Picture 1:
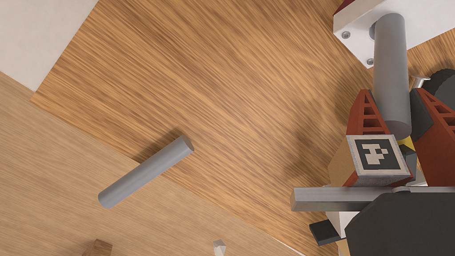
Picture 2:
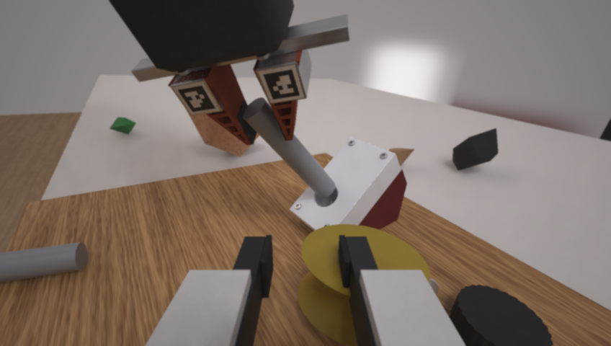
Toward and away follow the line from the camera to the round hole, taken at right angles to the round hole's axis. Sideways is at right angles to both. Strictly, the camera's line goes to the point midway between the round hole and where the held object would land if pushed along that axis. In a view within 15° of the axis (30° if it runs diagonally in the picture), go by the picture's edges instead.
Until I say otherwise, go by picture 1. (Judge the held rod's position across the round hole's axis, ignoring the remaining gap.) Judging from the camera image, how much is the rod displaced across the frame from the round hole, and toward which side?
3 mm toward the right
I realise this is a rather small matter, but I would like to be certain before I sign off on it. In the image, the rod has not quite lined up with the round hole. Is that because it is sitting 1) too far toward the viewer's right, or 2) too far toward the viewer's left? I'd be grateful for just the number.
1
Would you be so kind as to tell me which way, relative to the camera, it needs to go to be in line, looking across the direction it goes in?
Away from the camera
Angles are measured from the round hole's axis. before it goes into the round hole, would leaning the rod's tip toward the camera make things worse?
no
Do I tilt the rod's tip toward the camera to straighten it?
Yes.
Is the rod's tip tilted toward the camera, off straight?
No.
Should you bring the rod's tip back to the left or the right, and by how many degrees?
The left, 4°
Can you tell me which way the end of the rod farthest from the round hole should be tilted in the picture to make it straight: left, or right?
Right
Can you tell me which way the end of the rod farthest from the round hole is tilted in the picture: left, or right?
Left
